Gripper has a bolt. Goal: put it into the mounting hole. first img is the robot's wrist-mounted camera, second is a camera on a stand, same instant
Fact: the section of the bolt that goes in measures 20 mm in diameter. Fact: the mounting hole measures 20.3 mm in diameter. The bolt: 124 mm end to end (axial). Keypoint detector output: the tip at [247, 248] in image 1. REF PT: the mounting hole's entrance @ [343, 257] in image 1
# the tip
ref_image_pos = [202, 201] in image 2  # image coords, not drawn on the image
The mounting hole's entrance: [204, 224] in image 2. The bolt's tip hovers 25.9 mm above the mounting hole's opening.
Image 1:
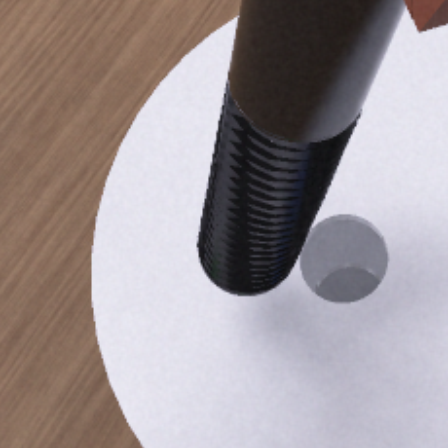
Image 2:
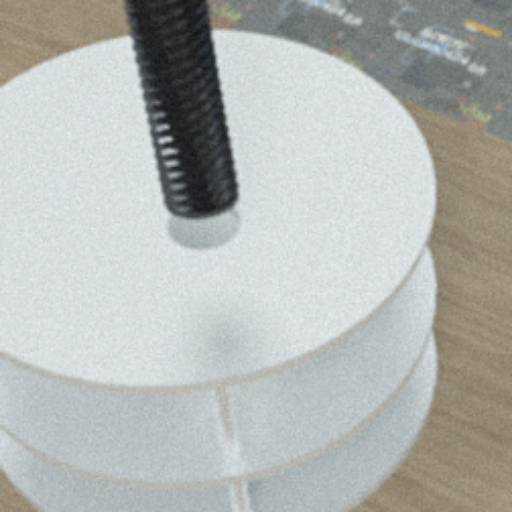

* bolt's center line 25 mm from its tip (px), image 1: [263, 195]
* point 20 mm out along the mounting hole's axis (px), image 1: [340, 230]
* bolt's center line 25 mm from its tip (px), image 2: [186, 112]
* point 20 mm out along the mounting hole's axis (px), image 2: [195, 169]
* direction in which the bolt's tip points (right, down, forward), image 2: [0.03, 0.80, 0.60]
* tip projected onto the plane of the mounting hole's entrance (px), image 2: [214, 272]
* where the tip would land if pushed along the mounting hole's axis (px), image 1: [263, 282]

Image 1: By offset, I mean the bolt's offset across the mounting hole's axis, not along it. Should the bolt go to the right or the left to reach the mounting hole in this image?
The right

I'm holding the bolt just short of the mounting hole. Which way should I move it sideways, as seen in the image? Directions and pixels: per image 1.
Right.

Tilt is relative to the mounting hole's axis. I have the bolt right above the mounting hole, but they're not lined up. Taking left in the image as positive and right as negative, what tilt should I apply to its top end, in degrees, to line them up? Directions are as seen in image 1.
15°

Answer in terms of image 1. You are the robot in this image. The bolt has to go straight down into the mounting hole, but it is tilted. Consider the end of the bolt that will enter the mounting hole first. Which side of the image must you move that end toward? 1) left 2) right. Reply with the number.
2

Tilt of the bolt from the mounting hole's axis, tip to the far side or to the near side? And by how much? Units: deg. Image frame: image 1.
0°
